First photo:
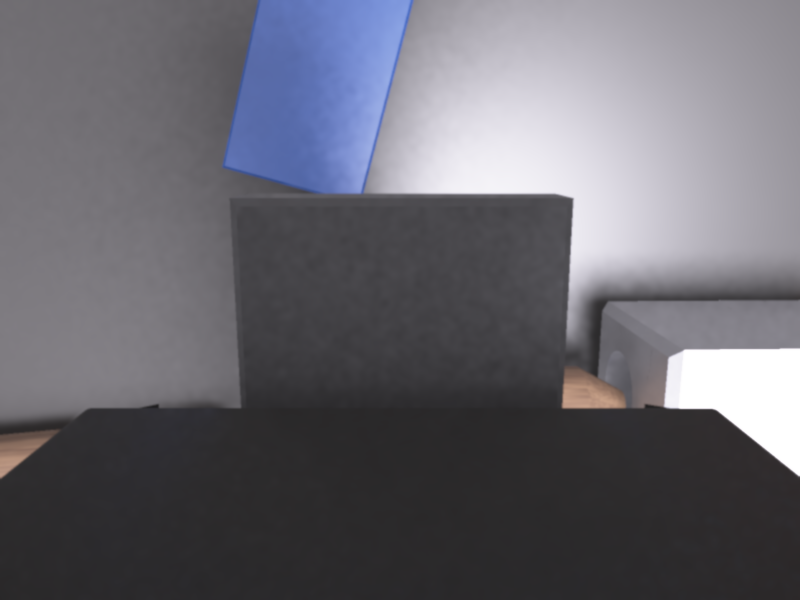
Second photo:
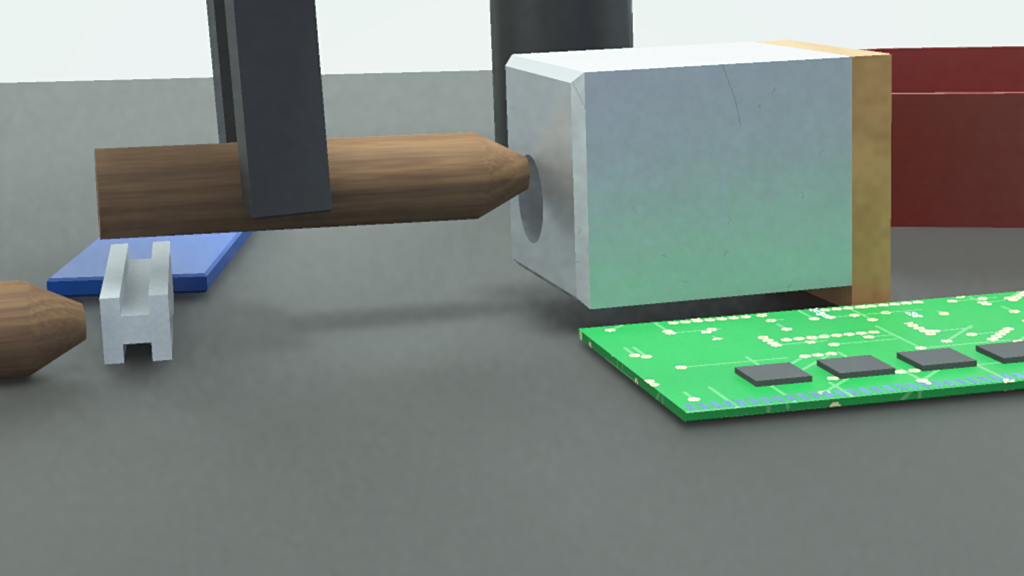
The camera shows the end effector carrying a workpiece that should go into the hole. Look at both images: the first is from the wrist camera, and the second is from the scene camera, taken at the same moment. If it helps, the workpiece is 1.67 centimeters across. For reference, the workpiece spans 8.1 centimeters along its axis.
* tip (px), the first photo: (620, 404)
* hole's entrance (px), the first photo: (618, 388)
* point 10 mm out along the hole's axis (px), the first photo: (574, 389)
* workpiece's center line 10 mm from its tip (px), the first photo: (575, 403)
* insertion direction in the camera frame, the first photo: [1.00, -0.01, 0.03]
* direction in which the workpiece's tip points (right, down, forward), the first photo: [1.00, 0.02, 0.05]
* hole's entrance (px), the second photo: (530, 199)
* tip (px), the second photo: (525, 173)
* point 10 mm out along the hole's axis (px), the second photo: (480, 202)
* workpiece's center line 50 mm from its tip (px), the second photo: (266, 185)
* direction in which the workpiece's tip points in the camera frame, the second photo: [0.97, -0.06, 0.23]
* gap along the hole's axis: 1.3 mm
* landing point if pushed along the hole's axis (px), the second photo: (532, 172)
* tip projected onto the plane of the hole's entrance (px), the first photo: (625, 404)

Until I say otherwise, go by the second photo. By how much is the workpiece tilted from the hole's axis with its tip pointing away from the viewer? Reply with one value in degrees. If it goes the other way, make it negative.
-2

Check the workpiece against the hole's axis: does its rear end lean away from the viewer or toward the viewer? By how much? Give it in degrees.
away, 2 degrees

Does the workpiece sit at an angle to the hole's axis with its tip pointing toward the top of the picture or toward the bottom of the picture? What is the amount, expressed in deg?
down, 1 degree

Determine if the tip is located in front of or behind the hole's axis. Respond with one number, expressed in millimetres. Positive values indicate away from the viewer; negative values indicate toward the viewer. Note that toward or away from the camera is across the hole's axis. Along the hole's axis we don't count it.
-2.5

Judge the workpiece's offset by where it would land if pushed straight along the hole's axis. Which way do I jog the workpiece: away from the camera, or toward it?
away

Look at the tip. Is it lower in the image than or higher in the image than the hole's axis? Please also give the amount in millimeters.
higher, 5.1 mm
